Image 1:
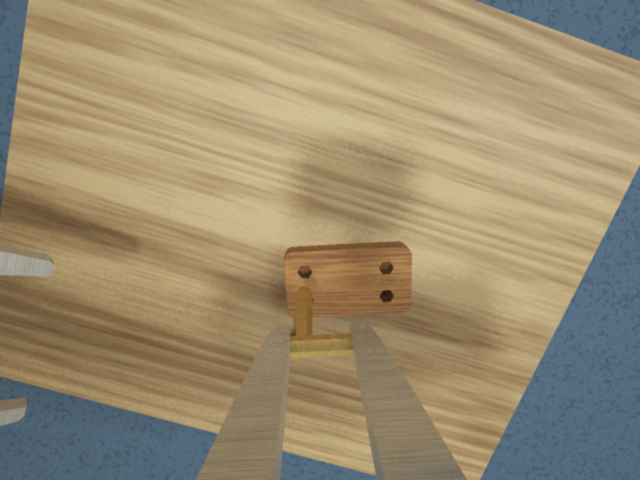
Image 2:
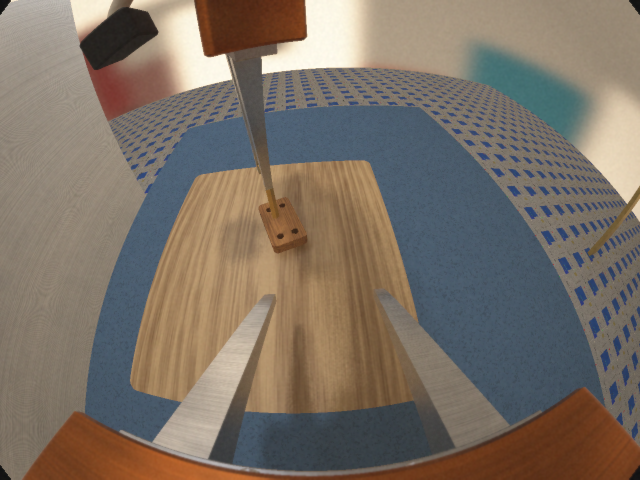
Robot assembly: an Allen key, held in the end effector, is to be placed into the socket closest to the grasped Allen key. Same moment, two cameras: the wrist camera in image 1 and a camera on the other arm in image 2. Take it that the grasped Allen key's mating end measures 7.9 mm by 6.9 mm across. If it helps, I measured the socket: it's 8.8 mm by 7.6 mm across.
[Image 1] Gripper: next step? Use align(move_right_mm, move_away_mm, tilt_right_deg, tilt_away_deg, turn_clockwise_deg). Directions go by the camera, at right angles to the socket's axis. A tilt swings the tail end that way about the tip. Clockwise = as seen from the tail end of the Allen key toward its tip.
align(-0.2, -0.1, 0, 0, 0)
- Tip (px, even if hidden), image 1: [304, 292]
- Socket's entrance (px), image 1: [304, 272]
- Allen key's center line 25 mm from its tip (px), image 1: [303, 314]
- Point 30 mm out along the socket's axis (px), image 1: [303, 291]
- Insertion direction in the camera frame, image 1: [0.00, -0.24, 0.97]
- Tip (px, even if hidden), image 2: [275, 216]
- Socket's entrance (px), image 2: [280, 236]
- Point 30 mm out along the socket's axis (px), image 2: [275, 217]
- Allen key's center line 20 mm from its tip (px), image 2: [272, 201]
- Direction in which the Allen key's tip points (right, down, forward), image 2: [0.04, 0.63, 0.78]
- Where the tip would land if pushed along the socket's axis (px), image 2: [280, 236]
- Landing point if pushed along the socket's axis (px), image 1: [305, 272]
